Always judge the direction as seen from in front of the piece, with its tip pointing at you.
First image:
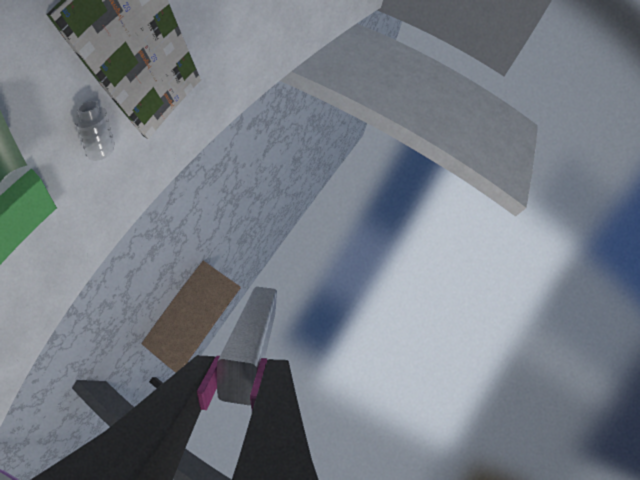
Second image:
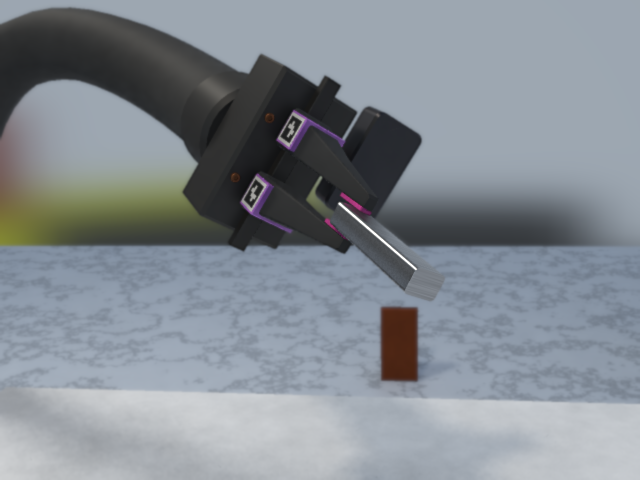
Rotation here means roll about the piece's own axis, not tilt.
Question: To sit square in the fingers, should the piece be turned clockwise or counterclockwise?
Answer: clockwise
